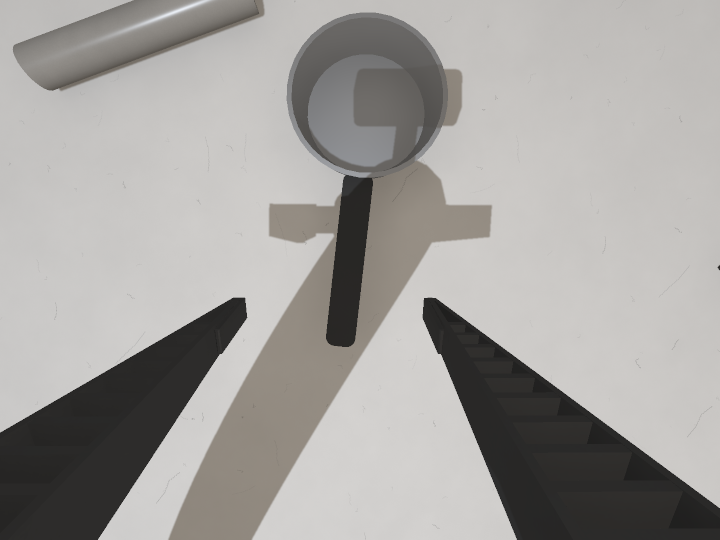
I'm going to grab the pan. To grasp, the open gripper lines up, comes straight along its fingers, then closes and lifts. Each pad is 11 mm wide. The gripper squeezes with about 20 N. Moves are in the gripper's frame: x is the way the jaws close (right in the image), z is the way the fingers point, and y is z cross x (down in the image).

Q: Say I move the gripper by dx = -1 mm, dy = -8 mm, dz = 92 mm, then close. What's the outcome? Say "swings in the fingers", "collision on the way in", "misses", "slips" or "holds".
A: swings in the fingers
